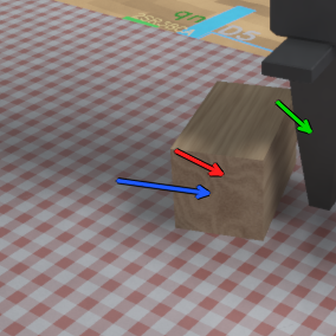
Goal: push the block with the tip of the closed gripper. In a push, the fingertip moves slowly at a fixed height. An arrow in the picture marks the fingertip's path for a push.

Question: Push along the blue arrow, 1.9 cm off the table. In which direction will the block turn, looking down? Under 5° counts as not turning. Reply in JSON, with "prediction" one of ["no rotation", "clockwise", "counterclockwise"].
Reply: {"prediction": "counterclockwise"}
